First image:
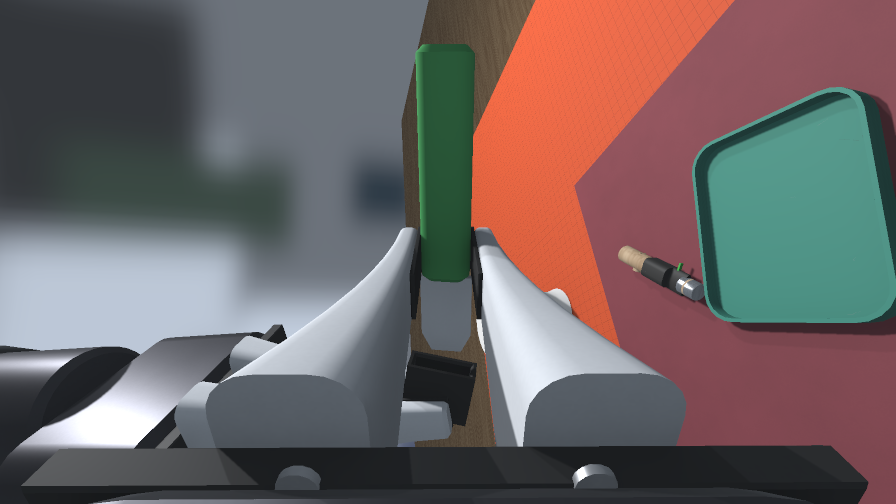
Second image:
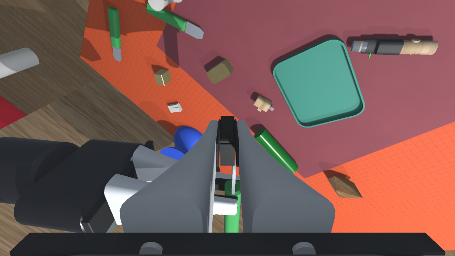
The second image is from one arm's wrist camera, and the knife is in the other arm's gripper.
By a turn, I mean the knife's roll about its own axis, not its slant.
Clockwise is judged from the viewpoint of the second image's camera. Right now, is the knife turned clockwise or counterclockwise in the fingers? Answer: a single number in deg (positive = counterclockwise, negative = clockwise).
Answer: 7

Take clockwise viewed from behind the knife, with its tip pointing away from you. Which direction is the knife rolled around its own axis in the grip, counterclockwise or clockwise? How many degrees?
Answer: 7° clockwise

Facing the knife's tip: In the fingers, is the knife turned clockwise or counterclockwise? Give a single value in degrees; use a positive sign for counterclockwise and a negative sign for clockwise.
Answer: 7

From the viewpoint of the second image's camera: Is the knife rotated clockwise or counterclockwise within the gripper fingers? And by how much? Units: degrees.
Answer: 7° counterclockwise

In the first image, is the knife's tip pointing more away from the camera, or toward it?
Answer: away
